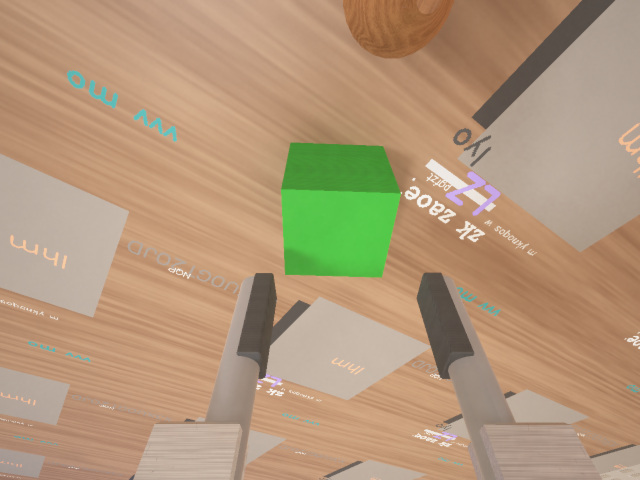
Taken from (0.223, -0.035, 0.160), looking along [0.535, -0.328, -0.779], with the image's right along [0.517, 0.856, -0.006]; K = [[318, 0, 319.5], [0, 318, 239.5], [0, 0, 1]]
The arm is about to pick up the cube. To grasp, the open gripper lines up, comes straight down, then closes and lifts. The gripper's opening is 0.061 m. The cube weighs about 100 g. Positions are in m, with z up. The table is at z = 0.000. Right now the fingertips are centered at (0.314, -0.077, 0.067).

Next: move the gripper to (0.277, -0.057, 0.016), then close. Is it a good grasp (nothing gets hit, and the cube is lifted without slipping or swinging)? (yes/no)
no

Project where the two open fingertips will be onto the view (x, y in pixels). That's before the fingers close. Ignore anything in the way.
(276, 142) and (407, 141)
